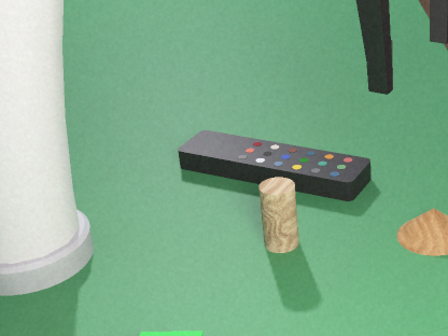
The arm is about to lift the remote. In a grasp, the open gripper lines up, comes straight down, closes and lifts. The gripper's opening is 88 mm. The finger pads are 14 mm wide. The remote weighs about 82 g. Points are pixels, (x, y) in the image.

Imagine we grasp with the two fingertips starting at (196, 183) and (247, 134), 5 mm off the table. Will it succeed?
Yes
